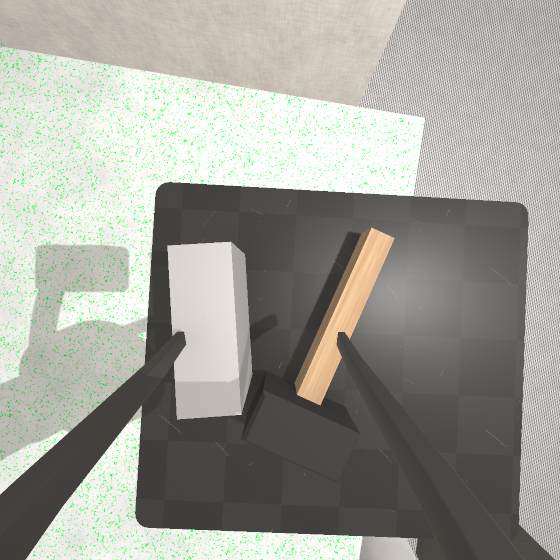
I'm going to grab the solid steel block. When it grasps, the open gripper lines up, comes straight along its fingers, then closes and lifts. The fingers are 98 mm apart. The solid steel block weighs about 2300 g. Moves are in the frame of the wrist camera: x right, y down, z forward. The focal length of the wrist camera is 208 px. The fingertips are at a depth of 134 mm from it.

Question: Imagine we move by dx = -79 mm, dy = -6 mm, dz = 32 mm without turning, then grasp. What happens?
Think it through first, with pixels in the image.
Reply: Open fingertips: [104, 319] and [227, 320]
Their height above the table: 33 mm
Way in: a finger hits the solid steel block at [218, 350].
Answer: A finger hits the solid steel block on the way in.
